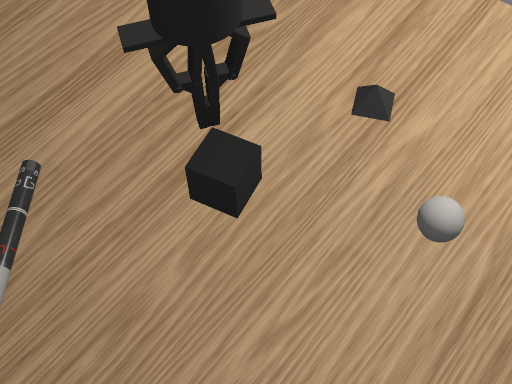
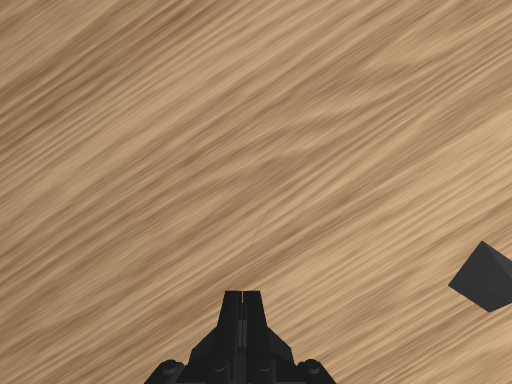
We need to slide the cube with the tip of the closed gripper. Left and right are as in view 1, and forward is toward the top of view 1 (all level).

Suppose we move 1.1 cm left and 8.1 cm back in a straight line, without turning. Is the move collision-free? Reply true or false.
false
